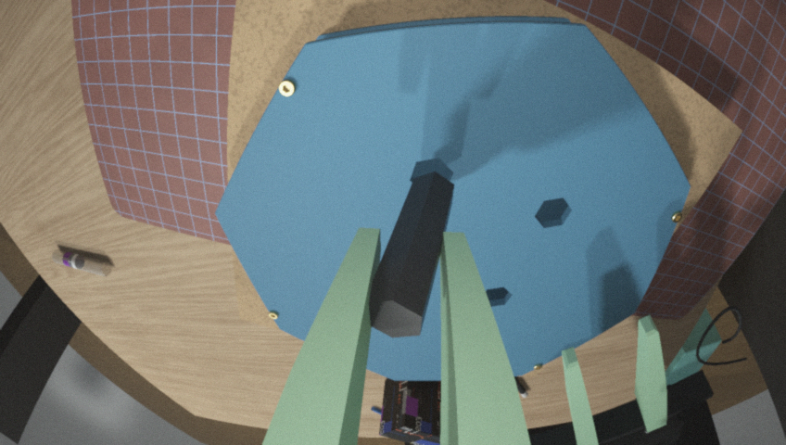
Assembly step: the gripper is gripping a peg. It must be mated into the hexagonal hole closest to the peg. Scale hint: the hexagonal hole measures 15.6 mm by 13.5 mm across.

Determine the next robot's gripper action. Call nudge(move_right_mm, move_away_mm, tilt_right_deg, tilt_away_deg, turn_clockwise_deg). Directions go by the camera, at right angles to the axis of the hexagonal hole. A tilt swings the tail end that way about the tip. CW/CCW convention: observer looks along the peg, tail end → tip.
nudge(-0.6, 0.7, 10, -1, 15)

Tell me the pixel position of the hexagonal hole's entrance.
(431, 176)

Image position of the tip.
(433, 190)

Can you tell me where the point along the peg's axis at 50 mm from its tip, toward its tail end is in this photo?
(392, 318)

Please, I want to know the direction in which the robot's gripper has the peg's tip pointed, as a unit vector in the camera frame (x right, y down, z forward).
[0.26, -0.63, 0.73]

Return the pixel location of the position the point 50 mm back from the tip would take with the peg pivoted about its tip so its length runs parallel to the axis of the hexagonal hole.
(434, 319)

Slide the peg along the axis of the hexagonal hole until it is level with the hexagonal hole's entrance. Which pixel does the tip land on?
(433, 174)
